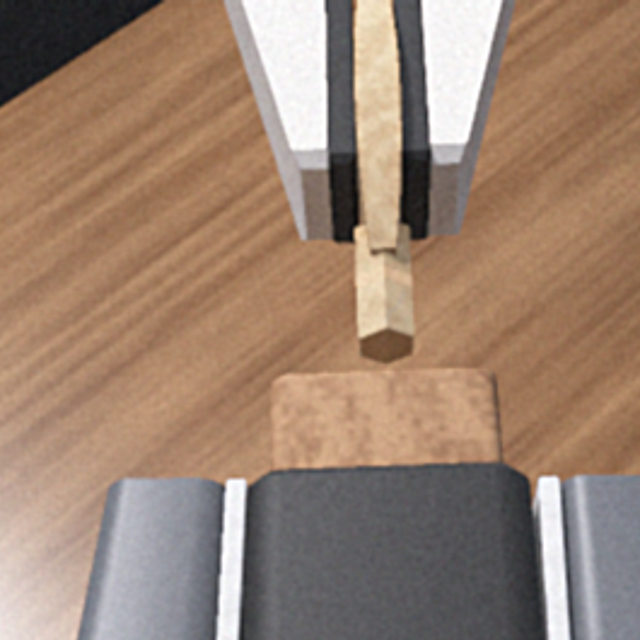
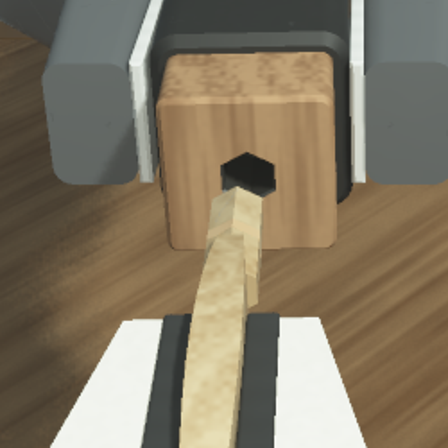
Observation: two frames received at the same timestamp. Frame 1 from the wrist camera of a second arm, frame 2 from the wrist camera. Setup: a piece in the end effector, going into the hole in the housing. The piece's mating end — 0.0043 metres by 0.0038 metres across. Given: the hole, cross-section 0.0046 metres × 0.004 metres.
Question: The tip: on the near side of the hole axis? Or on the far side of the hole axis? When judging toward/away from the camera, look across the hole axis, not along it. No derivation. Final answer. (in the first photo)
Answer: Near side

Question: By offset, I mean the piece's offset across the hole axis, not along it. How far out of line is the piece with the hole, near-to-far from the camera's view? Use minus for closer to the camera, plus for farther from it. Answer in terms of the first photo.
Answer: -1.4 mm

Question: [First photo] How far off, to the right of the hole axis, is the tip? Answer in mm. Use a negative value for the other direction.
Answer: +0.4
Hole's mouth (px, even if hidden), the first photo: (384, 433)
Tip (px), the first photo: (386, 346)
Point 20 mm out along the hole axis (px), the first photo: (375, 201)
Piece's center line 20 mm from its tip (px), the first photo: (377, 125)
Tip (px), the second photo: (238, 209)
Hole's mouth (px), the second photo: (248, 178)
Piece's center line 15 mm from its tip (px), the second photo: (223, 350)
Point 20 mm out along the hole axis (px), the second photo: (231, 356)
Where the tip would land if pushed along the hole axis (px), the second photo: (242, 163)
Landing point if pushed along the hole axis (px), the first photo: (389, 421)
